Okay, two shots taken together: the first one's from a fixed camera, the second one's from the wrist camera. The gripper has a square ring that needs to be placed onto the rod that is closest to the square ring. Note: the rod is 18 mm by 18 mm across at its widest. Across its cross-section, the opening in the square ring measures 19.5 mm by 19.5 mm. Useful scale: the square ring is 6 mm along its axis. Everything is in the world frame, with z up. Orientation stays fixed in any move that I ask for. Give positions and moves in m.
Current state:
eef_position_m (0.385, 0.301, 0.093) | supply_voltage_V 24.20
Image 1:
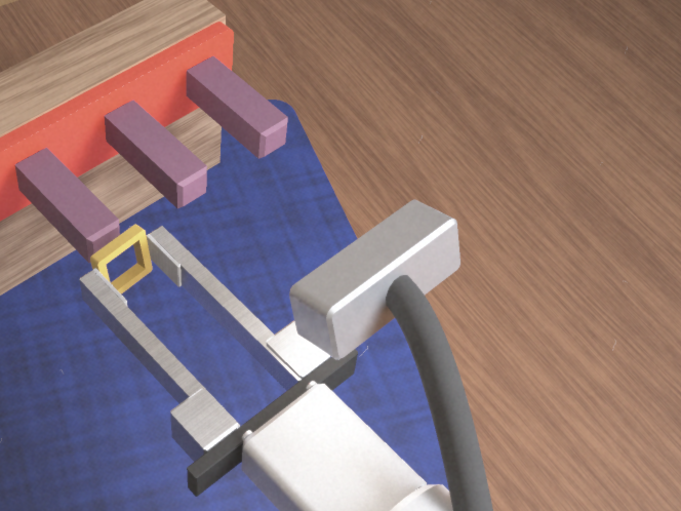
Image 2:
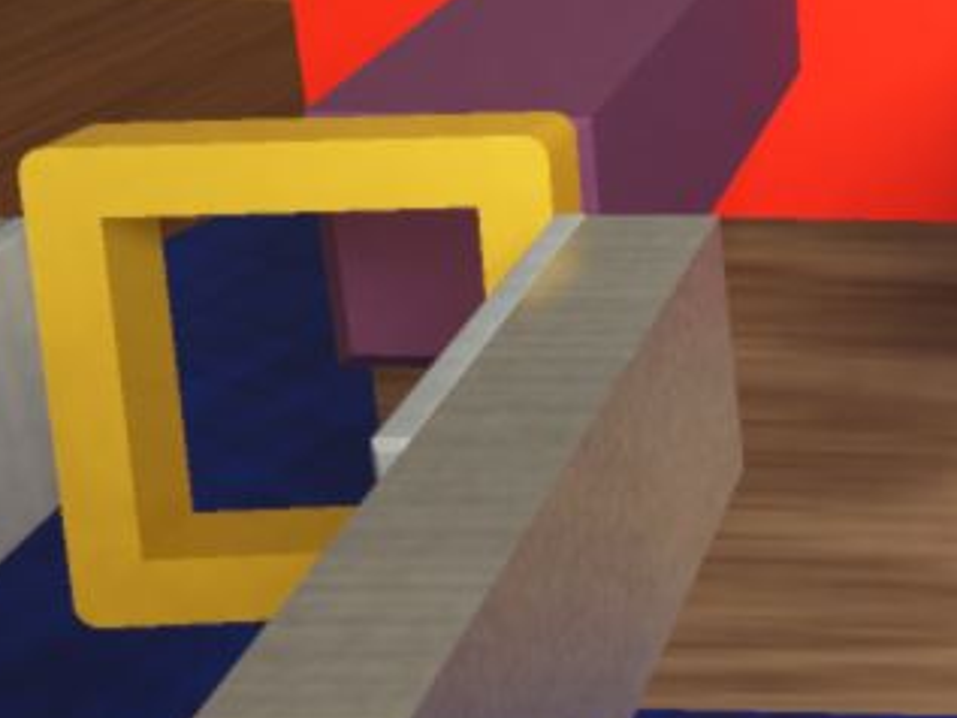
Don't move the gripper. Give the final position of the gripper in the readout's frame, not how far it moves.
(0.385, 0.301, 0.093)
